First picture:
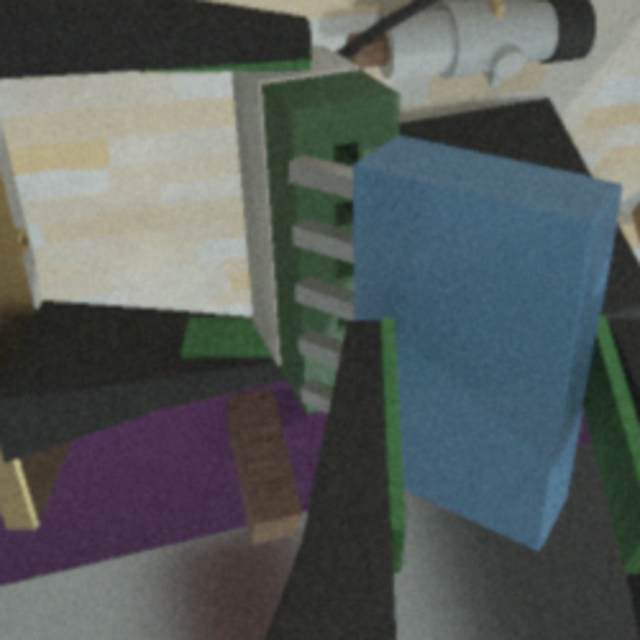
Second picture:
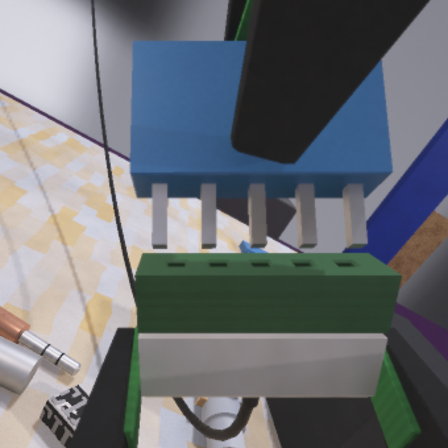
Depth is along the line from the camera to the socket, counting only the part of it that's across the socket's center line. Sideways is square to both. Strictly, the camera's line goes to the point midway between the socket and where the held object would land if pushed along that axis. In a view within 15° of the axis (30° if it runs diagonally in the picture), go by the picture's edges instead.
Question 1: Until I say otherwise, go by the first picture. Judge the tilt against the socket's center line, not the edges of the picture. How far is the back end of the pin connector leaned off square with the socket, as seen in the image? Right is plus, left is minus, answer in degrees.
28°
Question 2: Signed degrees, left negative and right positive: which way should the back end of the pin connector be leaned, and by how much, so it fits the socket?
-28°
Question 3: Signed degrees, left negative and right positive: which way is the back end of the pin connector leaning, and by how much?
+28°
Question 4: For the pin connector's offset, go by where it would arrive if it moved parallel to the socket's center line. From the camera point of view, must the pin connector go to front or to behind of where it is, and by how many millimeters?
To behind, 6.7 mm
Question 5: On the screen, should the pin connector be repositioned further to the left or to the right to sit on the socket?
It should be repositioned further to the right.
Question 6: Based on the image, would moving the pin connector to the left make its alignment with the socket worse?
Yes
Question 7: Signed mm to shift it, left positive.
-6.4 mm
